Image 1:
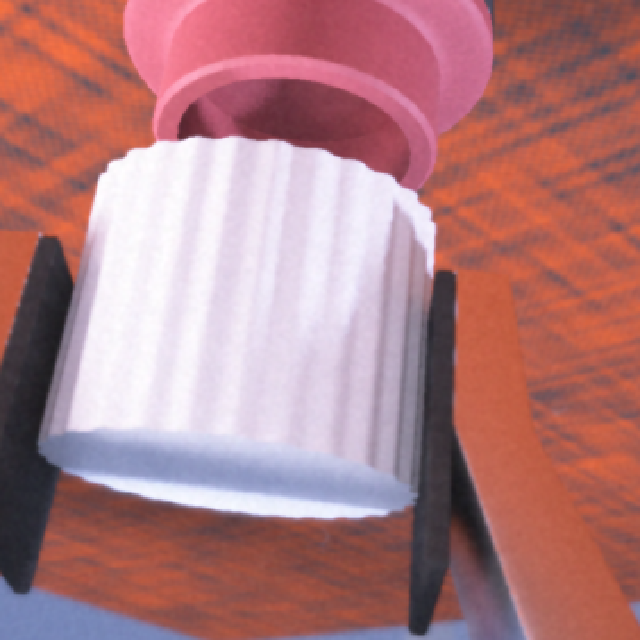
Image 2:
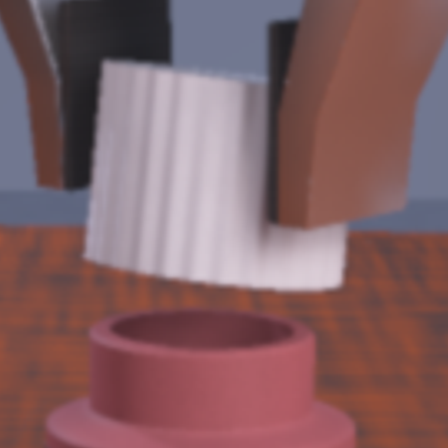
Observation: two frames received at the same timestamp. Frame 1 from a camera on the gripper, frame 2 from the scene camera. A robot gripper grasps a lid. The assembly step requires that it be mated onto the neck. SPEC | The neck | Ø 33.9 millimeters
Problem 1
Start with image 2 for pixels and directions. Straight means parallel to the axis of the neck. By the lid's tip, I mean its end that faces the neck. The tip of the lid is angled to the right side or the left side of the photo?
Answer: It is angled to the left side.
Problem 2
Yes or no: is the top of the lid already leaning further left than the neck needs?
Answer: no
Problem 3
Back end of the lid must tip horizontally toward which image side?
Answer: Left
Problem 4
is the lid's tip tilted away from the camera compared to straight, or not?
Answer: no
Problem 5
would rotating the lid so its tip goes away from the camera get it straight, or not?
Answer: yes
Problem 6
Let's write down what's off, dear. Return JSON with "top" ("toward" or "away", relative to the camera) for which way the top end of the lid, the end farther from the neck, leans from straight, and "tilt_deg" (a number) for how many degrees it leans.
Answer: {"top": "away", "tilt_deg": 4.9}
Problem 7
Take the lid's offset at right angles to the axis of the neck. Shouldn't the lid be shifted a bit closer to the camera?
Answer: No
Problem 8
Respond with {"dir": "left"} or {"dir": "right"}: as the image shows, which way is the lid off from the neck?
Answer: {"dir": "right"}
